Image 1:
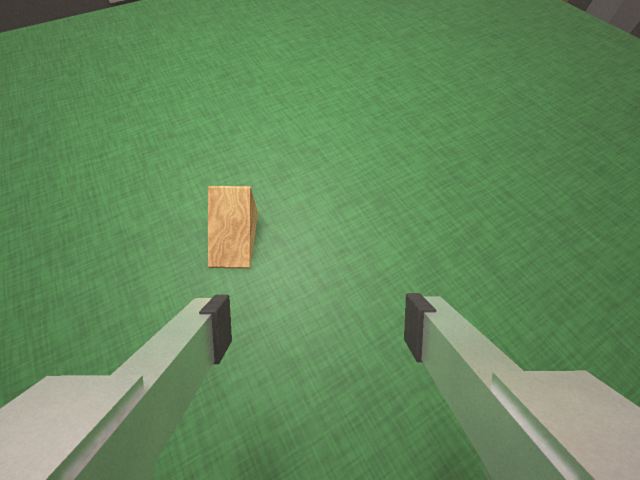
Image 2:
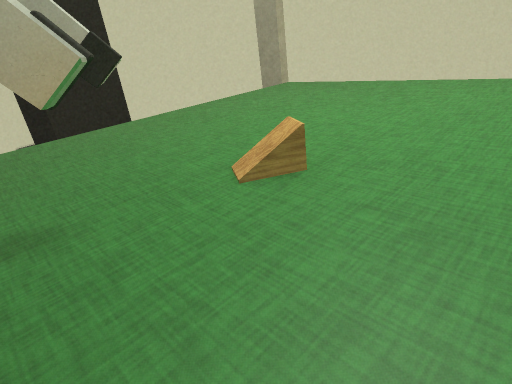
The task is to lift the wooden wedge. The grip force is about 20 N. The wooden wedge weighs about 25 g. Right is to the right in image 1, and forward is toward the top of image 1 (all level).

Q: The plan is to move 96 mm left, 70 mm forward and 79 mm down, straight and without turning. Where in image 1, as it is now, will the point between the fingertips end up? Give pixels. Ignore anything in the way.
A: (199, 259)

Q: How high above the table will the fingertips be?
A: 14 mm

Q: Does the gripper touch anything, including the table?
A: No.

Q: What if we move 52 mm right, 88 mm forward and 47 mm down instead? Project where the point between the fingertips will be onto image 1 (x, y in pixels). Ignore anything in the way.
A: (388, 219)

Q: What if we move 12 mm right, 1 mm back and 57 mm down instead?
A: (337, 345)

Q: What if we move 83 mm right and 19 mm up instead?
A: (515, 304)

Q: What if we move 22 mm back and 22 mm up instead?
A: (317, 357)
